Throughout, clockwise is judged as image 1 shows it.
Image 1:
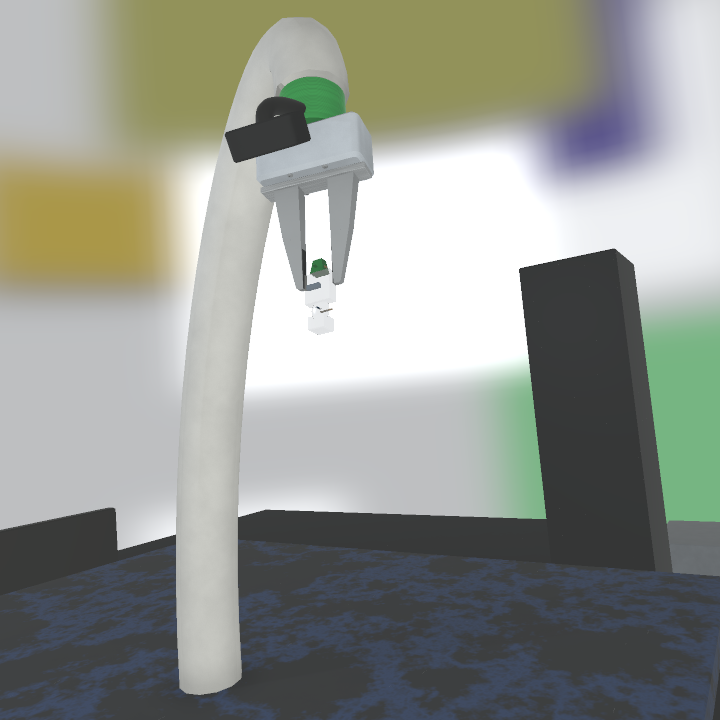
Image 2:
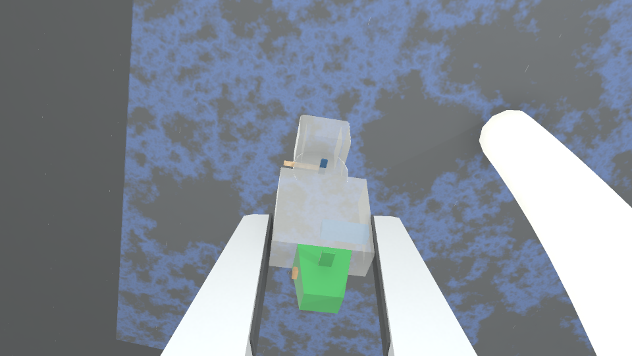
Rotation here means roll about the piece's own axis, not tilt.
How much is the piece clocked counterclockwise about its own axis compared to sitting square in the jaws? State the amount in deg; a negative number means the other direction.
10.2
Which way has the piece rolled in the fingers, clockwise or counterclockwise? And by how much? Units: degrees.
10.2° counterclockwise
